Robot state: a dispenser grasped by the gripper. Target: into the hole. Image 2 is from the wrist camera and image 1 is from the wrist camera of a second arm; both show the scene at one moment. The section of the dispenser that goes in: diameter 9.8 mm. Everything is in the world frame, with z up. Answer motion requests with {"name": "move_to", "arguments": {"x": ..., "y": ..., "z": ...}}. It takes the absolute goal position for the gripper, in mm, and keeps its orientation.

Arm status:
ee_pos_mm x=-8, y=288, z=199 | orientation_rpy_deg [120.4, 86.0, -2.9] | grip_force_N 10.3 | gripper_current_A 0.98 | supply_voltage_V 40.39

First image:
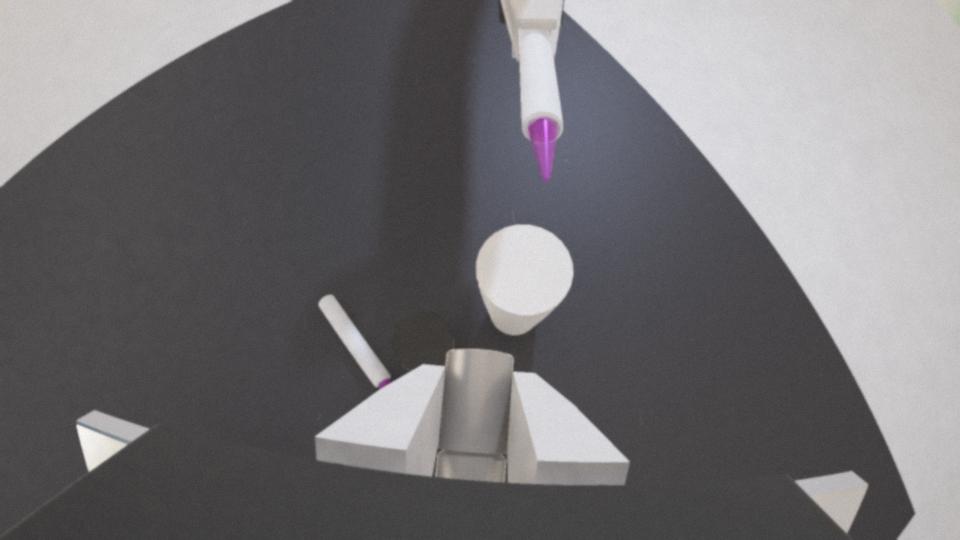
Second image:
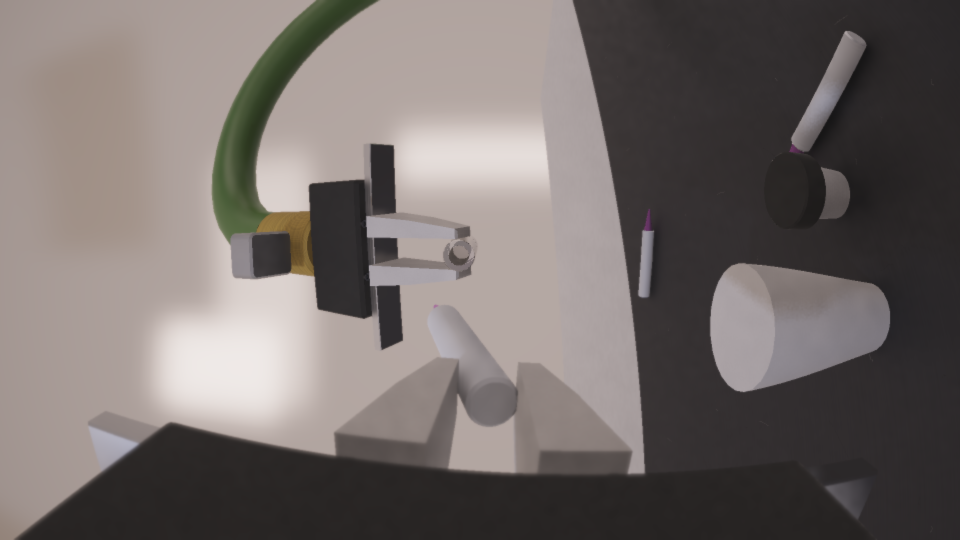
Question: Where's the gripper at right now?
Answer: x=-8, y=288, z=199
